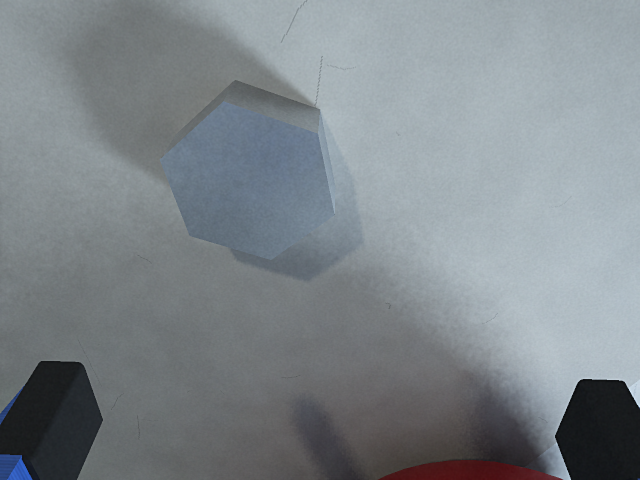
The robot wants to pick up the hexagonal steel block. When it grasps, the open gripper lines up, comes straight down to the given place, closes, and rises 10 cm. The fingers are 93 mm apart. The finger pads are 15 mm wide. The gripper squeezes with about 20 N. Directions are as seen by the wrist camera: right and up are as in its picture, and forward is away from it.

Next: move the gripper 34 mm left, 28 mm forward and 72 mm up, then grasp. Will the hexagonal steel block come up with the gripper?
No.

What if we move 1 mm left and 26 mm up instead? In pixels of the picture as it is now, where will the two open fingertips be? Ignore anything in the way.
(89, 264) and (558, 278)

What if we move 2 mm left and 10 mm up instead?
(83, 344) and (553, 359)

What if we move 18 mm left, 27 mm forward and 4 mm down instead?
(67, 378) and (441, 390)

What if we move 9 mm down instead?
(95, 435) and (564, 453)

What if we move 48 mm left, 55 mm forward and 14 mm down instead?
(13, 385) and (320, 396)

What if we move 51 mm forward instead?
(168, 344) and (483, 354)
